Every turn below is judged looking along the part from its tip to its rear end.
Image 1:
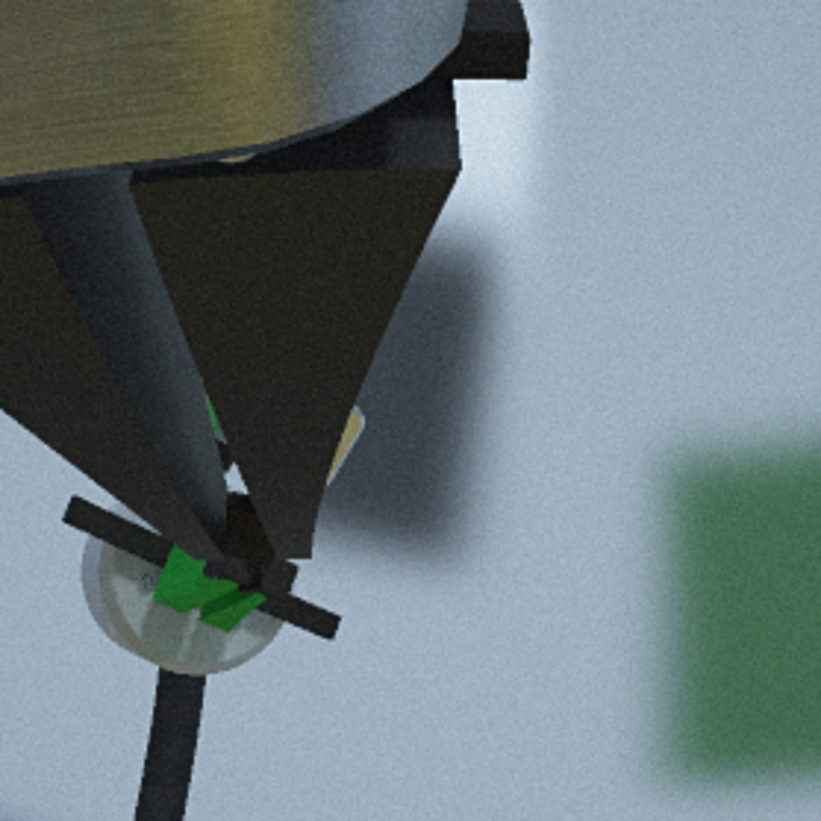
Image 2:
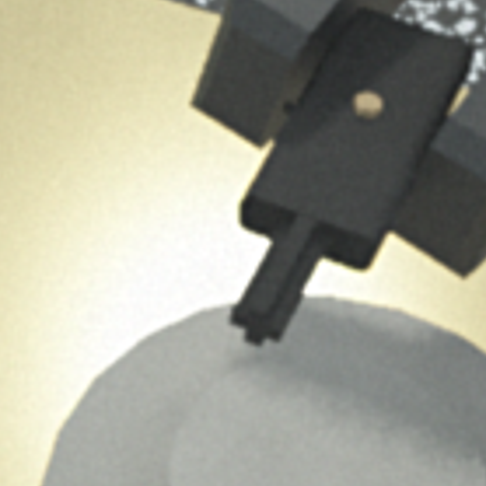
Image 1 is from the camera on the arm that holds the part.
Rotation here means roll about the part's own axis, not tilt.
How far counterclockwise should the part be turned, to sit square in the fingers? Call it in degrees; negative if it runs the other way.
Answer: -10.4
